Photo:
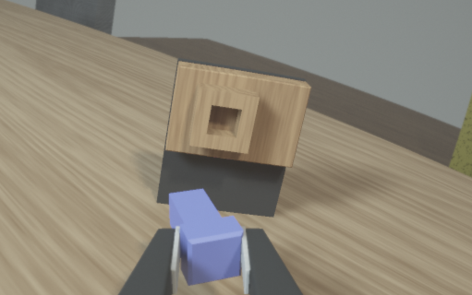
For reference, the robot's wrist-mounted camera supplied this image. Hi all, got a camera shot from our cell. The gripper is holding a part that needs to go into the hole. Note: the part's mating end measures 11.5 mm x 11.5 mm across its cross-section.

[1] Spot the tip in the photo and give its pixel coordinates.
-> x=186, y=206
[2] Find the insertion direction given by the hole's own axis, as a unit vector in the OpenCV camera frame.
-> [-0.06, -0.38, 0.92]
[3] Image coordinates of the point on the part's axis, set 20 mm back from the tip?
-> x=204, y=238
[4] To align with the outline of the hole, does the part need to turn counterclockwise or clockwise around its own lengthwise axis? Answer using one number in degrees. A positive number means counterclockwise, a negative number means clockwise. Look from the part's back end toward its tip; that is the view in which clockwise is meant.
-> -10
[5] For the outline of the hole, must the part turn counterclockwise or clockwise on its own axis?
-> clockwise
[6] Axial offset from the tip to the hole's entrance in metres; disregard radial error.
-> 0.0425 m
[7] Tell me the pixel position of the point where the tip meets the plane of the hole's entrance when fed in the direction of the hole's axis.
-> x=184, y=158
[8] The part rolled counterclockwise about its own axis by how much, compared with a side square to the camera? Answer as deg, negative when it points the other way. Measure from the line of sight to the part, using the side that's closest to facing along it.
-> -24
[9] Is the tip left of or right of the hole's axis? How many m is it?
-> 0.0176 m left
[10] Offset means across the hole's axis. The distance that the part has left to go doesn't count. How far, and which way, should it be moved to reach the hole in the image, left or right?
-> 17.6 mm right
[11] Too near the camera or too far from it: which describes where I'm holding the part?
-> Too far from it.
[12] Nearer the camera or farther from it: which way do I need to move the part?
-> Nearer the camera.
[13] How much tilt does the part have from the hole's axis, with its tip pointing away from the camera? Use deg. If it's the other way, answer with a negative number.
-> -5
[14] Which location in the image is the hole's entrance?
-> x=224, y=121
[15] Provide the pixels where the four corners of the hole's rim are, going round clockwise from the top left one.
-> x=211, y=105, x=242, y=109, x=236, y=138, x=206, y=134
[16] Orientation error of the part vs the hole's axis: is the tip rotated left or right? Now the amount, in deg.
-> 14° left
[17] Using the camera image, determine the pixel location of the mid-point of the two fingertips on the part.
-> x=210, y=237
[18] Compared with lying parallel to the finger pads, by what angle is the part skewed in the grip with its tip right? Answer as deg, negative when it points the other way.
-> -18
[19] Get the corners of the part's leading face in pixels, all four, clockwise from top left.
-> x=168, y=193, x=202, y=188, x=202, y=218, x=169, y=223
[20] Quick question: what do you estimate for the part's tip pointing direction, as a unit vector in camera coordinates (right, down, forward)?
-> [-0.31, -0.41, 0.86]
